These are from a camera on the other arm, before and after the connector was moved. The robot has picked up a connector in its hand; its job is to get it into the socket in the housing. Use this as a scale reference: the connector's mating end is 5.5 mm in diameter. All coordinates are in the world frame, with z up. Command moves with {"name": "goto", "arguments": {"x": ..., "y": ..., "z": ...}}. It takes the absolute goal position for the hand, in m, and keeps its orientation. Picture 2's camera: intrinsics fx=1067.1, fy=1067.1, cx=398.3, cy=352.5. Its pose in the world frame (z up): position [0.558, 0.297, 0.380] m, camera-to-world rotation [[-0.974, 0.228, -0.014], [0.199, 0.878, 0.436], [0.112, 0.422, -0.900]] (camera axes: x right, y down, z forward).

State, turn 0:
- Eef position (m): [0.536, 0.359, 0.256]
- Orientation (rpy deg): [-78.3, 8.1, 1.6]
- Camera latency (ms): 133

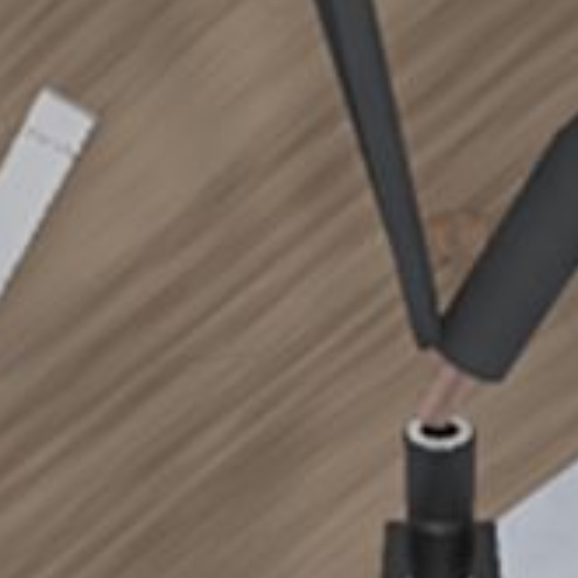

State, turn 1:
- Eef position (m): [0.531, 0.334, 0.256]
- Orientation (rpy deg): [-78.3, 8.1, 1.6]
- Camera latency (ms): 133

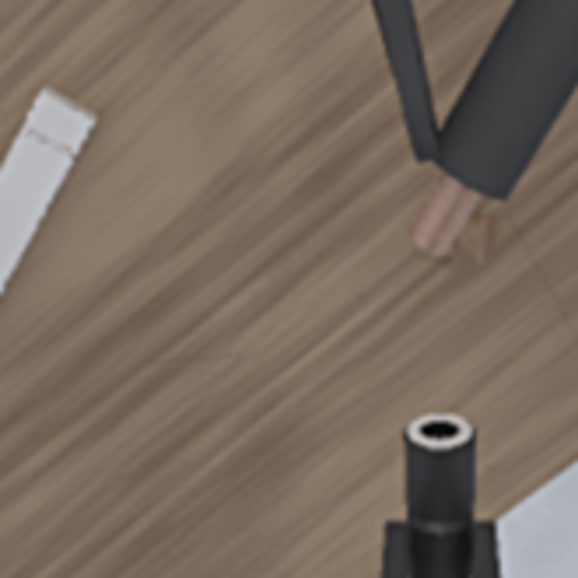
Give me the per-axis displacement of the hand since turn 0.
[-0.005, -0.025, 0.000]

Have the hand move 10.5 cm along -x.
{"name": "goto", "arguments": {"x": 0.426, "y": 0.334, "z": 0.256}}

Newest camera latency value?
133 ms
